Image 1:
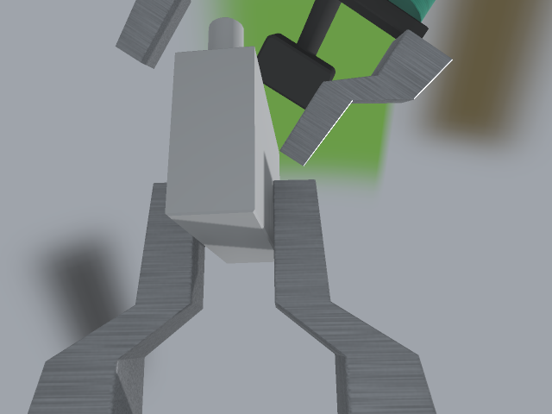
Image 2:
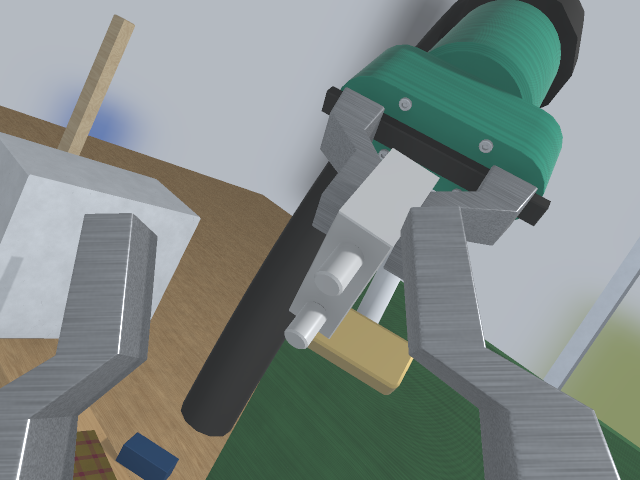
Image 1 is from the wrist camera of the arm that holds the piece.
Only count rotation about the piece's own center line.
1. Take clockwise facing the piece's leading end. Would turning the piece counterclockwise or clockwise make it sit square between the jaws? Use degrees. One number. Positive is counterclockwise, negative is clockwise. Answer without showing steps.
5
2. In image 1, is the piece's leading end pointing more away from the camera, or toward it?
away
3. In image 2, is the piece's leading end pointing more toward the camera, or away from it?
toward
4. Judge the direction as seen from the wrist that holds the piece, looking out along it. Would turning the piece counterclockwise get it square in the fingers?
no
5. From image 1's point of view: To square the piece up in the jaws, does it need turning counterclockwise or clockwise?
clockwise
